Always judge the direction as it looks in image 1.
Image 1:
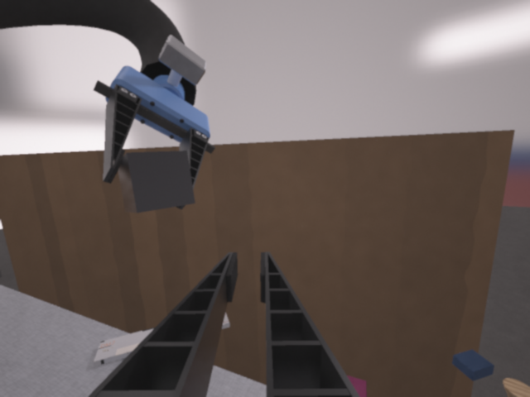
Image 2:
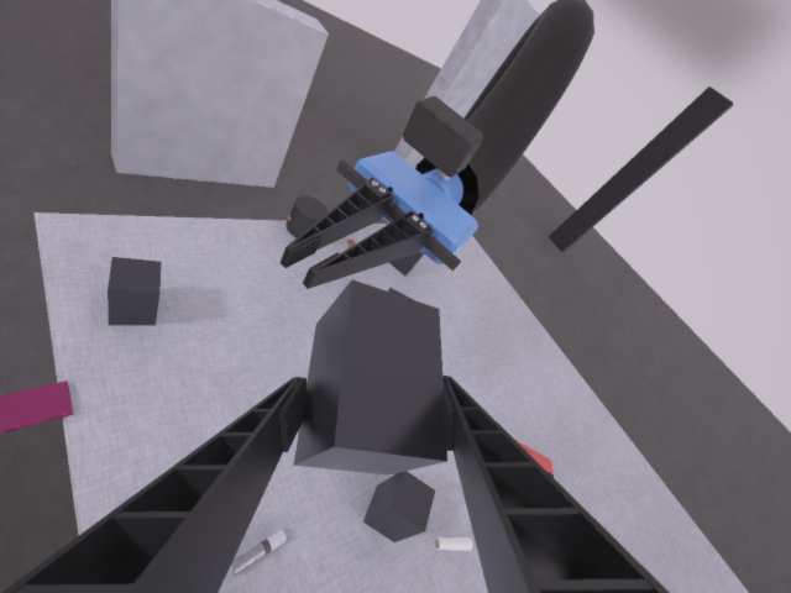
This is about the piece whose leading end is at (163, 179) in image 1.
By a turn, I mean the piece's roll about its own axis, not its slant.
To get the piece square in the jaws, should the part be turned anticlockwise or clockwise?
clockwise
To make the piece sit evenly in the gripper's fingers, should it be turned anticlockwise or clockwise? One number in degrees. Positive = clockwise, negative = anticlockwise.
30
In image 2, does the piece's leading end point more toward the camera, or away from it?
away
